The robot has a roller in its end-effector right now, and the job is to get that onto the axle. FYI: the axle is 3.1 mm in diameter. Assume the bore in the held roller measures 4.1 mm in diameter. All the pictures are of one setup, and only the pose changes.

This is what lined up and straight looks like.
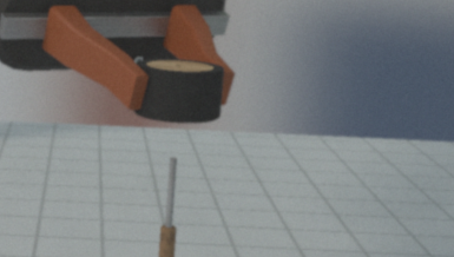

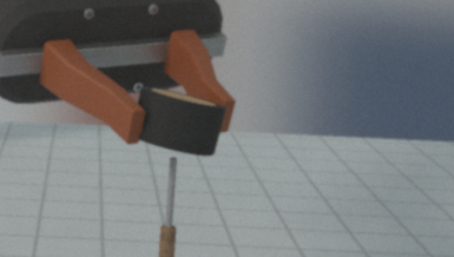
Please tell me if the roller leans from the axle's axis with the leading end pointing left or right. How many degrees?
10° left

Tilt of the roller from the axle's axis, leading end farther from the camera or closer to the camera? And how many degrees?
6° closer
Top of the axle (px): (173, 158)

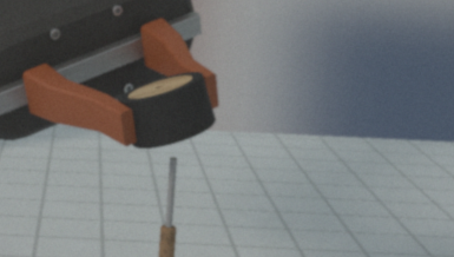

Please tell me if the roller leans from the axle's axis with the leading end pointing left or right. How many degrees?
20° right
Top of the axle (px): (173, 158)

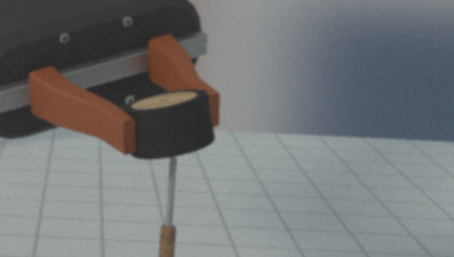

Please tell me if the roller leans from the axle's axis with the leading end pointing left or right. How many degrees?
14° right
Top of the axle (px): (173, 158)

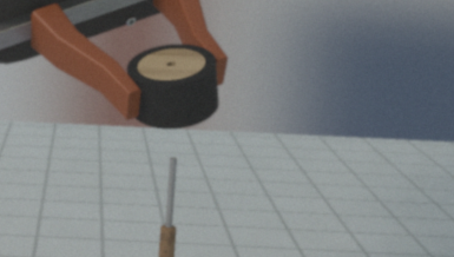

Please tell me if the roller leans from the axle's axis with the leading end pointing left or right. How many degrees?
8° right

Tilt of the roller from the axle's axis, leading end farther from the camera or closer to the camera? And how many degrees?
19° farther
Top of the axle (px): (173, 158)

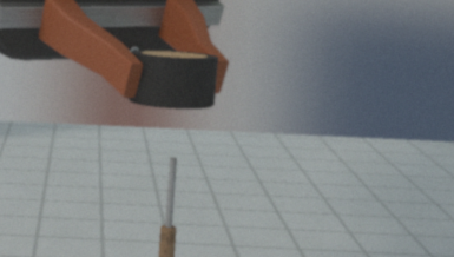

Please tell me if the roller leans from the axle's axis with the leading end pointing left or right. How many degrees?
0°

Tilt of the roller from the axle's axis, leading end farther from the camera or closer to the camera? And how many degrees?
3° closer
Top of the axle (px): (173, 158)

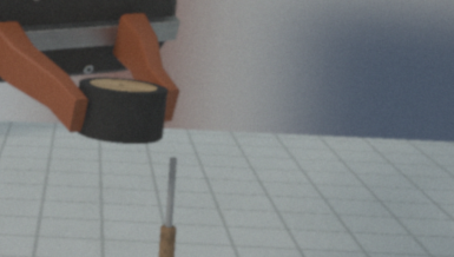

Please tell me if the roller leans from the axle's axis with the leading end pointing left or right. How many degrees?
2° left

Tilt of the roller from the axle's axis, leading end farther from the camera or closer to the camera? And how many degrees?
1° closer
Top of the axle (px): (173, 158)

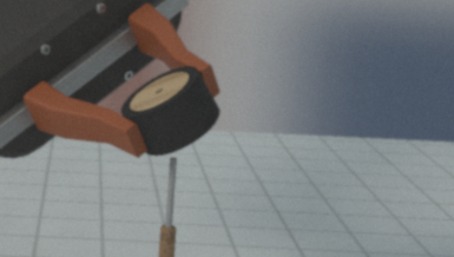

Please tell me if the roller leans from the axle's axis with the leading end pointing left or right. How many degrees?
31° right

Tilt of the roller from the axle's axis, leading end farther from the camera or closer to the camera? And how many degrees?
14° farther
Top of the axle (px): (173, 158)
